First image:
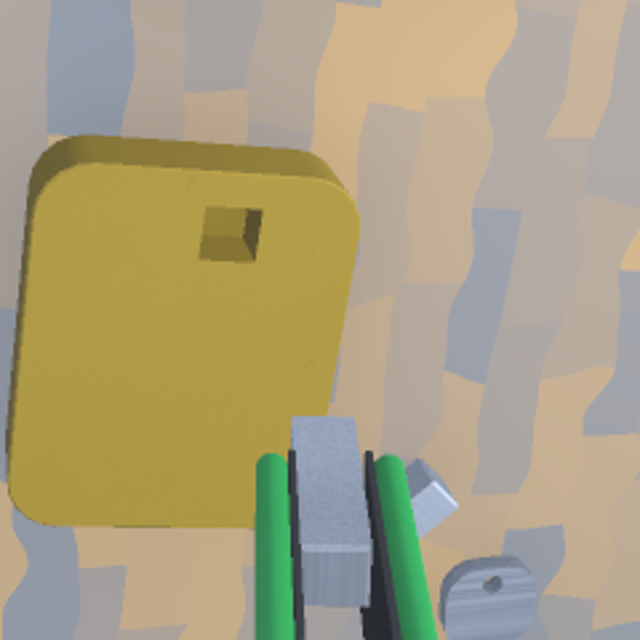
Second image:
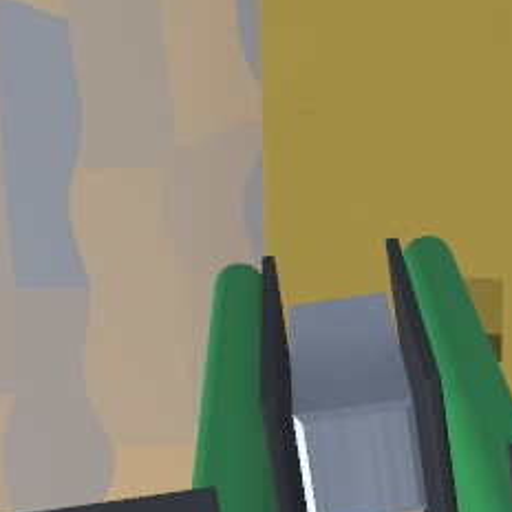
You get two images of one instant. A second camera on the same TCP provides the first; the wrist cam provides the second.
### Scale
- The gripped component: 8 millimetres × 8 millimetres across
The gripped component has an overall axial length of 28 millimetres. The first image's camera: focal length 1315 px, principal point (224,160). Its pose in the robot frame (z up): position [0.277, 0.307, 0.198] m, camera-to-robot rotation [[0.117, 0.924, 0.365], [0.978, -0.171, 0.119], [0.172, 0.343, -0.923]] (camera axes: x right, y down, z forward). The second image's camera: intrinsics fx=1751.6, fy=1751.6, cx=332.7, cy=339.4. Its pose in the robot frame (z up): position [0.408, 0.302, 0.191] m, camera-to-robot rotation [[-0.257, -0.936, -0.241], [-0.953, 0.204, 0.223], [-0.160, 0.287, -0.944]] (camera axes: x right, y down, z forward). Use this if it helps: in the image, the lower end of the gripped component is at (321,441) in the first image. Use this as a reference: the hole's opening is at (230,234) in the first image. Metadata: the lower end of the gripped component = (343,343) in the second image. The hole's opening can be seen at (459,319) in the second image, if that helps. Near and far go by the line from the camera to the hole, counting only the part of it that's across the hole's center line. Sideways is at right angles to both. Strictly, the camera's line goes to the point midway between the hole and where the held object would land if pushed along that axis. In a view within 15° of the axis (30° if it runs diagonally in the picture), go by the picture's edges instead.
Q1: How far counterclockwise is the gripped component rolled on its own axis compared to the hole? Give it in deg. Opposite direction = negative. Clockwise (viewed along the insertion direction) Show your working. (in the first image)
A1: Across its tip, its midline runs from (295,441) to (348,441)
Matched to the hole, that would run from (295,438) to (348,445)
So it's rolled about 7° counterclockwise
=> 7

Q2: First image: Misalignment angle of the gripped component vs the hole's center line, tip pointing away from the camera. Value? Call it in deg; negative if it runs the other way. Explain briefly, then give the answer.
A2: Tip at (321,441)
20 mm back along its center line: (330,534)
If it were straight, that would be at (364,536)
The difference has a component of 13.4 px closer to the camera
At about 7.09 px/mm, that's 13.4 / 7.09 = 1.9 mm
Its back end leans asin(1.9 / 20) = 5° that way, so its tip points farther from the camera
=> 5

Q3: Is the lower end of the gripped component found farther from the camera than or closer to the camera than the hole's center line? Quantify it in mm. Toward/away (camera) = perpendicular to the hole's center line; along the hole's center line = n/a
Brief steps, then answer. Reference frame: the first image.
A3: The first image: tip at (321,441), hole at (230,234)
The second image: tip at (343,343), hole at (459,319)
Let g be the gap along the axis, d the offset away from the first image's camera, and s the offset to the right in the first image
s ≈ -0.1 mm
In the first image it looks 29.0 mm out along the axis: 0.43 g + 0.9 d = 29.0
In the second image it looks 4.8 mm out along the axis: 0.29 g - 0.66 d + 0.7 s = 4.8
Solving: g = 43.2 mm, d = 11.6 mm
=> Farther, 11.6 mm
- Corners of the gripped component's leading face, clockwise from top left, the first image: (295,417), (349,418), (347,465), (294,464)
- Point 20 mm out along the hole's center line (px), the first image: (255,291)
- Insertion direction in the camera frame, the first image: [-0.17, -0.34, 0.92]
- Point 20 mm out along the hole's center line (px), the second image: (440,377)
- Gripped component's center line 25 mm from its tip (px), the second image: (358,449)
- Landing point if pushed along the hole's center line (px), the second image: (406,224)
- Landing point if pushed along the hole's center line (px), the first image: (256,295)
